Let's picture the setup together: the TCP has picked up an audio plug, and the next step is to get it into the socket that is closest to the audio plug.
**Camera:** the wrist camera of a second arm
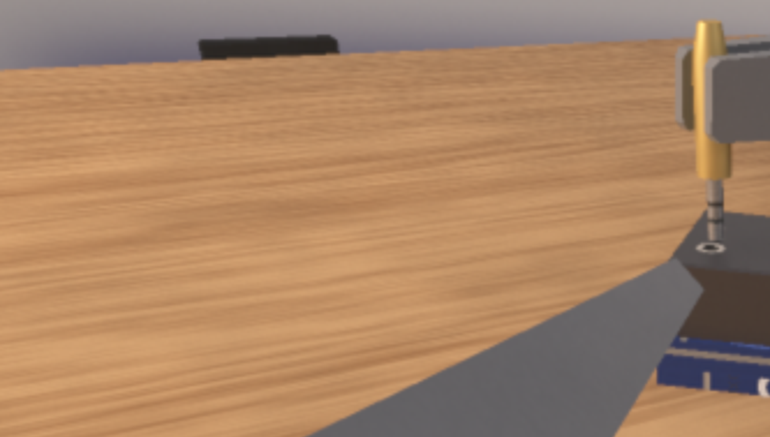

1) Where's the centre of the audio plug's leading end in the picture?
(716, 240)

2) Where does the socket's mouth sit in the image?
(710, 248)

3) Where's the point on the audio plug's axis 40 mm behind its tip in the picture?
(710, 43)

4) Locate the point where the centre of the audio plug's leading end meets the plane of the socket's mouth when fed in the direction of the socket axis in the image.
(716, 248)

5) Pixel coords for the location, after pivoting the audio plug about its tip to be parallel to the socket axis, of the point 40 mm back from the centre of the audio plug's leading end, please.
(718, 45)

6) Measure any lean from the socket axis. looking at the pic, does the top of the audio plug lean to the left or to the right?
left

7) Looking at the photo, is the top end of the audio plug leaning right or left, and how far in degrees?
Left, 2°
